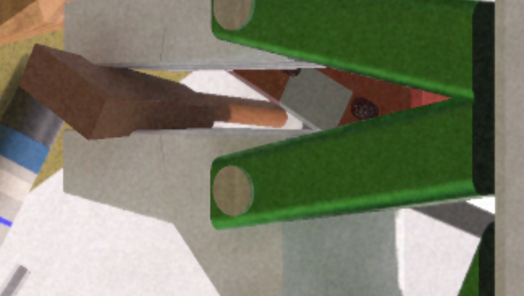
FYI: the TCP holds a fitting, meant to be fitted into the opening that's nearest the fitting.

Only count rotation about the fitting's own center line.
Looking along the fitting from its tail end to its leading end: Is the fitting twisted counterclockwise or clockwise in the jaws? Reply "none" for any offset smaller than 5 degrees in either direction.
clockwise

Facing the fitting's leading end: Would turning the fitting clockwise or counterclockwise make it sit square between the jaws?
clockwise
